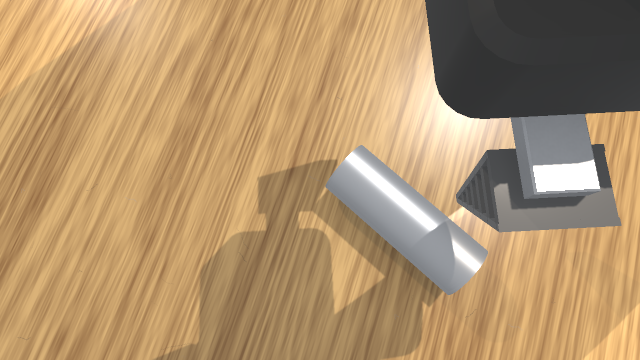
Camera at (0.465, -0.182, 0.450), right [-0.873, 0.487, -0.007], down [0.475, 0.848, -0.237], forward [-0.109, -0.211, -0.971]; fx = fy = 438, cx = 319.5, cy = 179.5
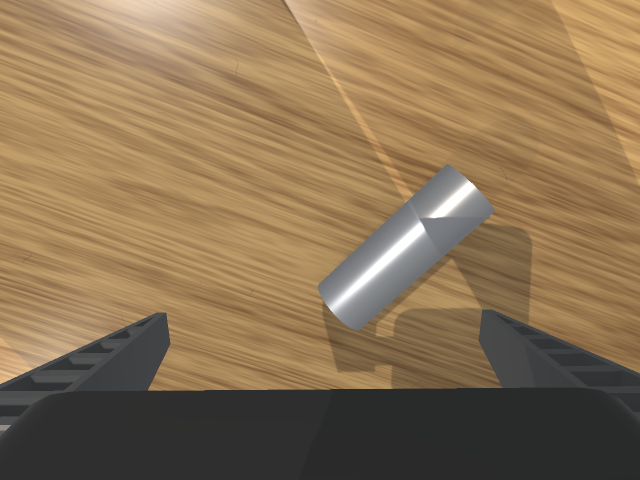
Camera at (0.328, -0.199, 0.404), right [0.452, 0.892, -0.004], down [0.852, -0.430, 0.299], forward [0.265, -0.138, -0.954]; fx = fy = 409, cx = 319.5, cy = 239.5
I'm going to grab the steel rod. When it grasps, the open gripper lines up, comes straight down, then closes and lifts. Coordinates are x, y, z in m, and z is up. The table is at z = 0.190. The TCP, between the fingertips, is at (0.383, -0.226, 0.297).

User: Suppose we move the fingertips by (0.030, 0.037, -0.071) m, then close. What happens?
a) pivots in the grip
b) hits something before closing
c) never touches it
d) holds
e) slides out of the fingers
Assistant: c
